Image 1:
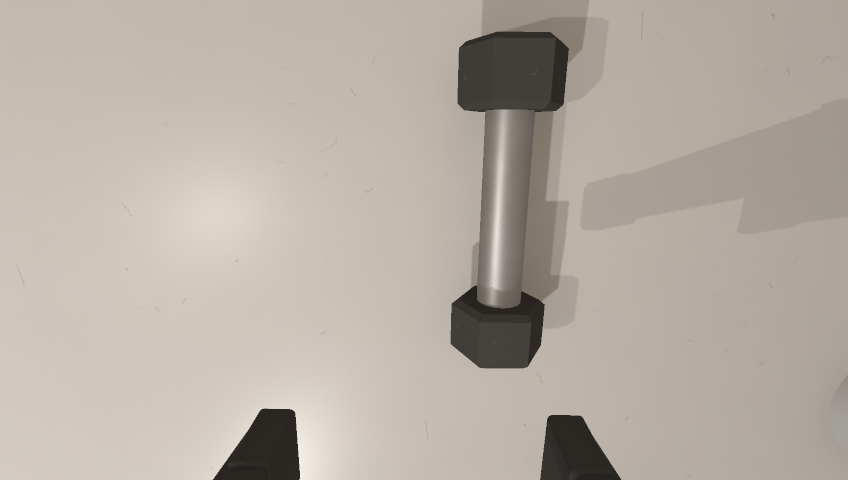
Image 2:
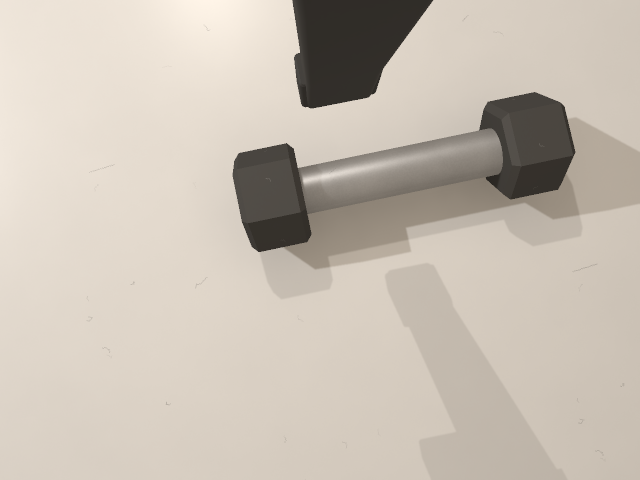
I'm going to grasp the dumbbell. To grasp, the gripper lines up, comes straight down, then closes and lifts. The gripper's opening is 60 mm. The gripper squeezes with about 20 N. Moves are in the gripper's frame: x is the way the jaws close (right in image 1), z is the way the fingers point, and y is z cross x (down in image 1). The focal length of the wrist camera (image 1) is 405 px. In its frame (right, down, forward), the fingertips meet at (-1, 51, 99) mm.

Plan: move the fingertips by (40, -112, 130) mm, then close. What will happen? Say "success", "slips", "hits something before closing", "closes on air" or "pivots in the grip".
pivots in the grip
